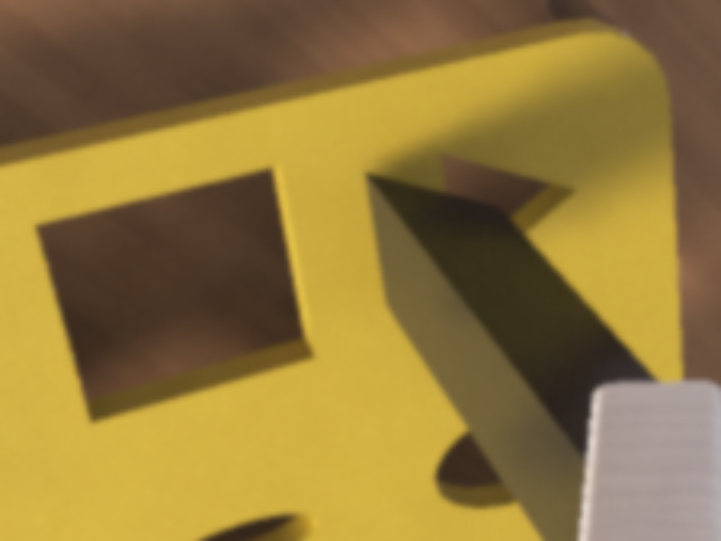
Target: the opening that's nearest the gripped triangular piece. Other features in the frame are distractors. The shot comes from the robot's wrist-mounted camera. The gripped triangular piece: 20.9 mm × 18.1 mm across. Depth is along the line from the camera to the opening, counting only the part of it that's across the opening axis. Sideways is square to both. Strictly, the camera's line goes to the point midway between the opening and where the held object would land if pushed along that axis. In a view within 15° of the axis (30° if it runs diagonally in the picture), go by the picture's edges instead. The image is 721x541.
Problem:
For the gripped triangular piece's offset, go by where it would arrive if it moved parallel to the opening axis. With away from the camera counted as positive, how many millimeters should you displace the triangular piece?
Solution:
5.6 mm
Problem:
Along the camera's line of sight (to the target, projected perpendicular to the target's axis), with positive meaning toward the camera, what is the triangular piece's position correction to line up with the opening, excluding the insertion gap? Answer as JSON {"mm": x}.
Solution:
{"mm": -5.6}
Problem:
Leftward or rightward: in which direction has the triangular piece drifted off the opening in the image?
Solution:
Leftward
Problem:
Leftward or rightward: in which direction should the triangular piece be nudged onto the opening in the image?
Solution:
Rightward
